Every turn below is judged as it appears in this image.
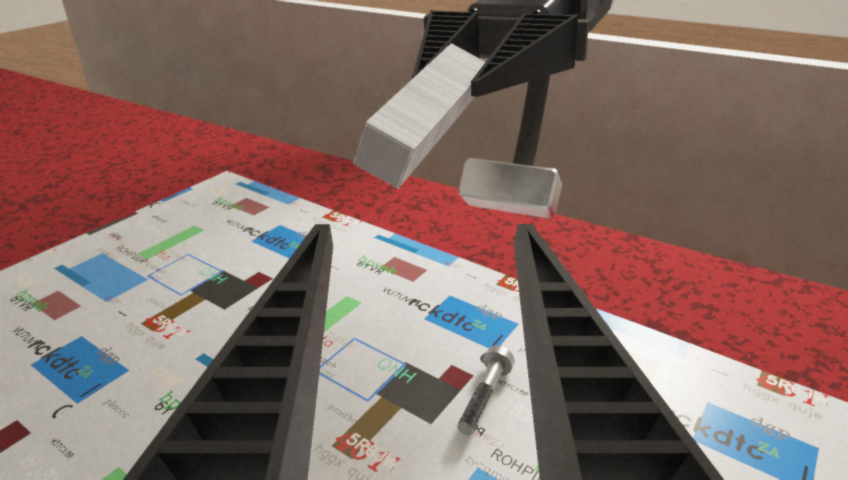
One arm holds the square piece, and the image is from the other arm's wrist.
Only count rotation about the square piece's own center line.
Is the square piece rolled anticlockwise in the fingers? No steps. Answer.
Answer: No
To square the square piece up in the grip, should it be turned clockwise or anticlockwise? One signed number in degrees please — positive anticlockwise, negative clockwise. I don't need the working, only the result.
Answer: 26
